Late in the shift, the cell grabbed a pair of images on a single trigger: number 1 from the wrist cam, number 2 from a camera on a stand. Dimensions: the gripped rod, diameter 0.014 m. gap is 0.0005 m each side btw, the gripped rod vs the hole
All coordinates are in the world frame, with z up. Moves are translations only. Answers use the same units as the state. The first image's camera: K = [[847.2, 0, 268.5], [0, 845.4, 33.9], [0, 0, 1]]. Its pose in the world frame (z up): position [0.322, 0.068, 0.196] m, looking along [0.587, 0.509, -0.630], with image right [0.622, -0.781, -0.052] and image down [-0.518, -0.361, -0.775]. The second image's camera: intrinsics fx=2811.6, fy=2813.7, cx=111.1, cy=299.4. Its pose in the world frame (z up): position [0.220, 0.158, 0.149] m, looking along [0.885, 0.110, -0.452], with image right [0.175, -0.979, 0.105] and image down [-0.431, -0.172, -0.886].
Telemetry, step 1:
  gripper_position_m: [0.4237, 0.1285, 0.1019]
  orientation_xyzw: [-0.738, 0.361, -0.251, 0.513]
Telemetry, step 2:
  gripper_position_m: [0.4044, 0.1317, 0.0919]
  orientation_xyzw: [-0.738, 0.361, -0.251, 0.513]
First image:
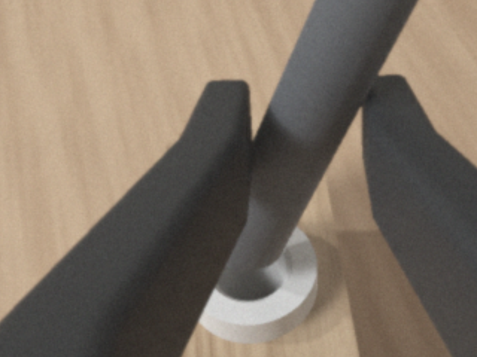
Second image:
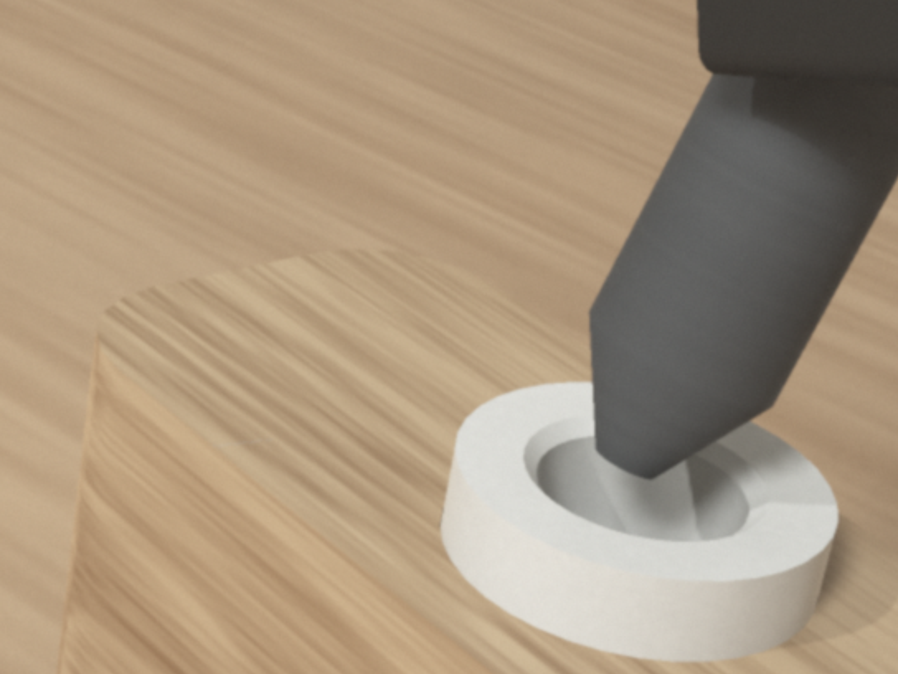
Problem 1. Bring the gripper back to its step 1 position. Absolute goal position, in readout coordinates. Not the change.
[0.4237, 0.1285, 0.1019]
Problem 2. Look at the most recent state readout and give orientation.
[-0.738, 0.361, -0.251, 0.513]
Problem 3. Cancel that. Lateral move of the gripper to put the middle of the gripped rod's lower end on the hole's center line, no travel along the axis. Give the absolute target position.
[0.4064, 0.1300, 0.0919]
